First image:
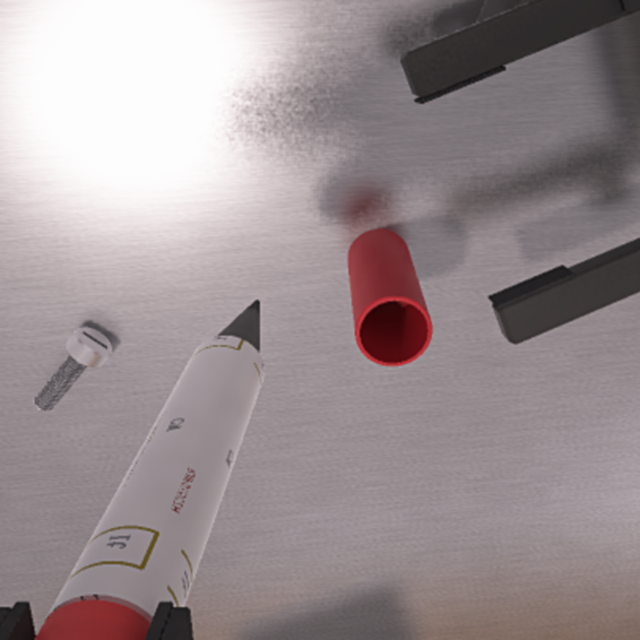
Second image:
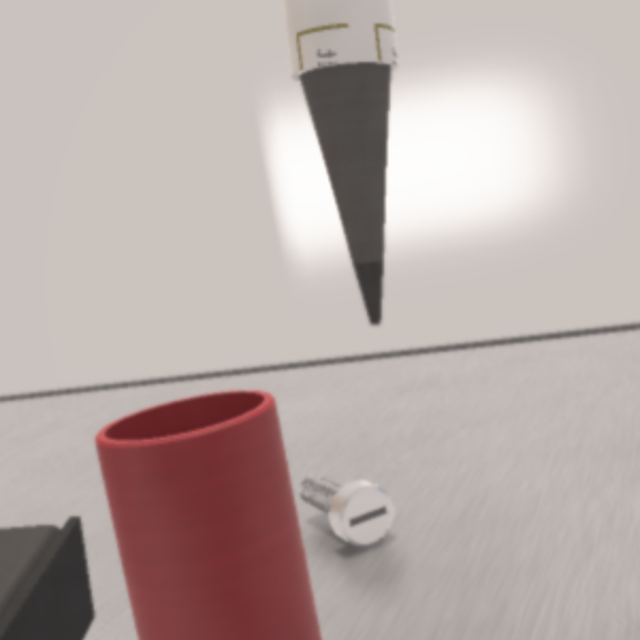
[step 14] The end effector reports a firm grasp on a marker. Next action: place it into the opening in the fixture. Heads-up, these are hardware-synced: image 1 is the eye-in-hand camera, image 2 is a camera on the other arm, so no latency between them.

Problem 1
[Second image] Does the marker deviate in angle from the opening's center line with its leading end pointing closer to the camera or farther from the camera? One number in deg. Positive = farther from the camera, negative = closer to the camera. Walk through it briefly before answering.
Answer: Leading end at (375, 324)
50 mm back along its center line: (339, 25)
If it were straight, that would be at (321, 23)
The difference has a component of 4.2 px farther from the camera
At about 1.05 px/mm, that's 4.2 / 1.05 = 4.0 mm
Its tail end leans asin(4.0 / 50) = 5° that way, so its leading end points closer to the camera
So: -5
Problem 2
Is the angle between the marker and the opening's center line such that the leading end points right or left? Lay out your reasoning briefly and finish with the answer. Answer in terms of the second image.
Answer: Leading end at (375, 324)
50 mm back along its center line: (339, 25)
If it were straight, that would be at (321, 23)
The difference has a component of 20.2 px right
At about 6.1 px/mm, that's 20.2 / 6.1 = 3.3 mm
Its tail end leans asin(3.3 / 50) = 4° that way, so its leading end points left
So: left
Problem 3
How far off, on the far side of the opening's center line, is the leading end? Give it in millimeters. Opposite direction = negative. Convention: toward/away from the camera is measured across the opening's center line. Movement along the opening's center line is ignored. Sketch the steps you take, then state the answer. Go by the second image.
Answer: The second image: leading end at (375, 324), opening at (186, 414)
The first image: leading end at (257, 302), opening at (394, 332)
Let g be the gap along the axis, d the offset away from the second image's camera, and s the offset to the right in the second image
s ≈ 29.8 mm
In the second image it looks 7.5 mm out along the axis: 0.98 g + 0.21 d - 0.02 s = 7.5
In the first image it looks -37.3 mm across the axis (right is positive): -0.96 d - 0.29 s = -37.3
Solving: g = 1.9 mm, d = 29.9 mm
So: +29.9
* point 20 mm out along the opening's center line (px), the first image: (400, 363)
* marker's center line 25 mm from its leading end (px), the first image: (241, 338)
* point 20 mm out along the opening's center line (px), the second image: (155, 268)
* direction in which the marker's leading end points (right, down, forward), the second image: [0.12, 0.99, 0.03]
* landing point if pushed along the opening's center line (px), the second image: (378, 337)
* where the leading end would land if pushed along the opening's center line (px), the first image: (257, 299)
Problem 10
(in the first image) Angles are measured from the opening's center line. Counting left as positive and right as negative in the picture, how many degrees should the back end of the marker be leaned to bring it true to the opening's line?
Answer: -6°
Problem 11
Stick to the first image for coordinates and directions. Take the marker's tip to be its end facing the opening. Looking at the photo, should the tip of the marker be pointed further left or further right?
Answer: It should be pointed further left.
